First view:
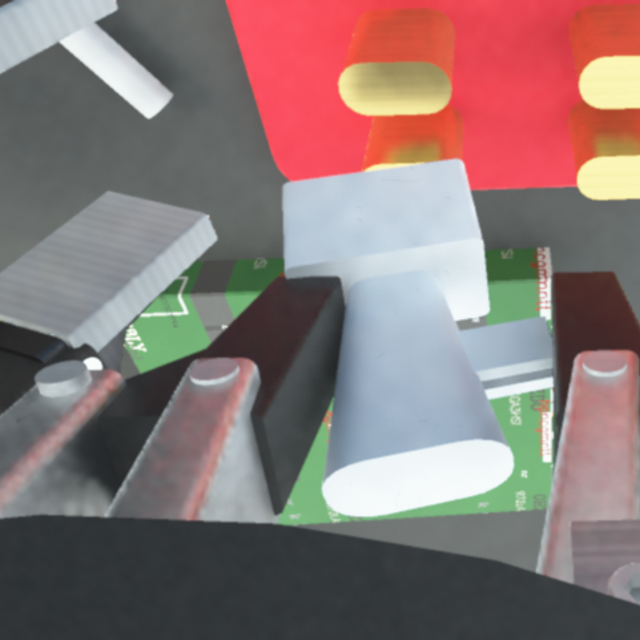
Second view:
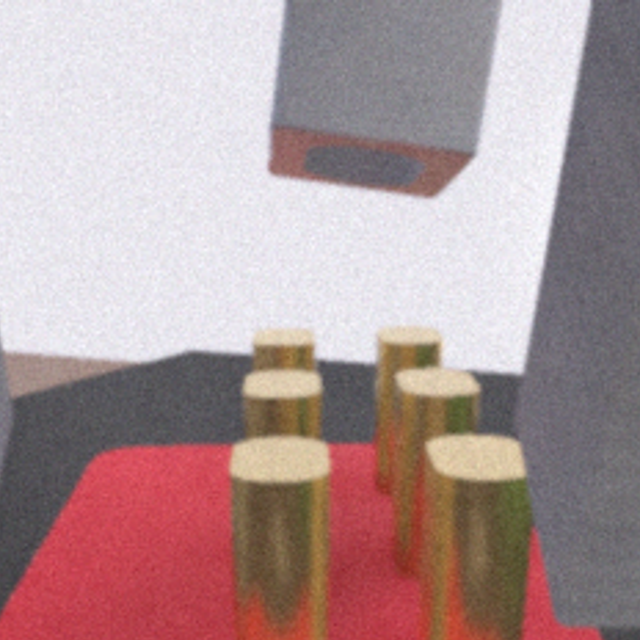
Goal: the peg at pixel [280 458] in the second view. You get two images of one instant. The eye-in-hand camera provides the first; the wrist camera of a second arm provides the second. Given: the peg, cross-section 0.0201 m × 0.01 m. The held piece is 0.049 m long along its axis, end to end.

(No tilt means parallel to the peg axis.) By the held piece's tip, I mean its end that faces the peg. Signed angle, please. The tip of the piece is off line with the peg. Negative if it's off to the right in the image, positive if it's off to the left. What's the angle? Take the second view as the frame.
8°

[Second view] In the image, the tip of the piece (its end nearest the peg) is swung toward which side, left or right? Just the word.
left

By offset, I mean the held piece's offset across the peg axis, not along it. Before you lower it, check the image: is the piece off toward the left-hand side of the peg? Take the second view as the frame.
No

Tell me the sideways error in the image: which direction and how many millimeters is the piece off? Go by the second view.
Right, 7.8 mm

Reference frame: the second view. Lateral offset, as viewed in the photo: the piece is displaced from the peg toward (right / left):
Right

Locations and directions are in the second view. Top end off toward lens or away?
away

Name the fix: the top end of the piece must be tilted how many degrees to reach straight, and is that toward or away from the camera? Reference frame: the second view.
10 degrees toward the camera

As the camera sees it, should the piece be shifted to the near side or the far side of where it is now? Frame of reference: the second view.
the far side

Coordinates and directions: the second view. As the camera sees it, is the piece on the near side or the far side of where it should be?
the near side
